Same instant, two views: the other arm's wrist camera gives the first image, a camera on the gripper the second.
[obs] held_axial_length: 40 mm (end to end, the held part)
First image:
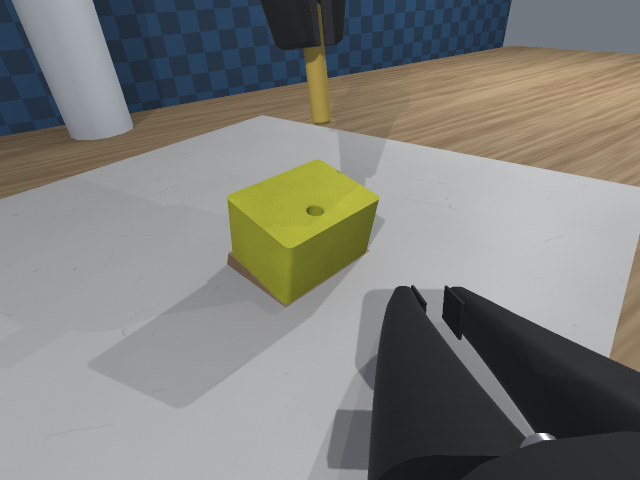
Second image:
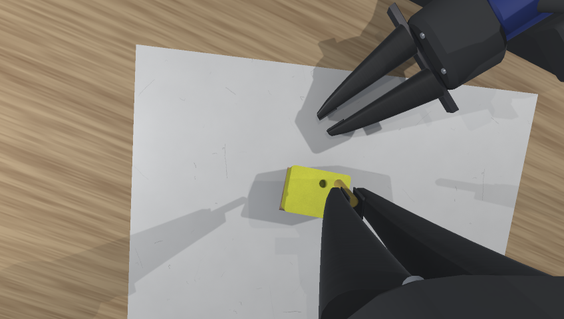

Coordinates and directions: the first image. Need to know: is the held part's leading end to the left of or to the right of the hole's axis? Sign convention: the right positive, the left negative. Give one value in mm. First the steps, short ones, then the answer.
Leading end at (322, 123), hole at (315, 210)
Gap along the axis ≈ 43.1 mm
Pushed straight in, it lands at (313, 210)
Its miss has a component of 1.5 px to the left
Scale that way ≈ 2.1 px/mm
Offset = 1.5 / 2.1 = 0.7 mm
=> -0.7

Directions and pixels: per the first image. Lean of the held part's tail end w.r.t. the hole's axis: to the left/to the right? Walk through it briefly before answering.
Leading end at (322, 123)
20 mm back along its center line: (316, 67)
If it were straight, that would be at (327, 70)
The difference has a component of 11.9 px to the left
At about 2.74 px/mm, that's 11.9 / 2.74 = 4.3 mm
Its tail end leans asin(4.3 / 20) = 12° that way, so its leading end points to the right
=> Left

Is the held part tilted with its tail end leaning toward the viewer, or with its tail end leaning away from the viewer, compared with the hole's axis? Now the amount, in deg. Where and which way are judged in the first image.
15° away
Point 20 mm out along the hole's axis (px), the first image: (318, 173)
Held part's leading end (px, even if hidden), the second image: (338, 183)
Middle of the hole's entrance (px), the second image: (323, 183)
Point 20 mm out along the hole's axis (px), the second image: (329, 183)
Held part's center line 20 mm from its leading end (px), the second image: (344, 191)
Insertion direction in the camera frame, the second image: [-0.10, 0.11, 0.99]
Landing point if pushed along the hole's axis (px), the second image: (323, 184)

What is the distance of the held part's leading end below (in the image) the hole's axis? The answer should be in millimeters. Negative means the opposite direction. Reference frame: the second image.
0.5
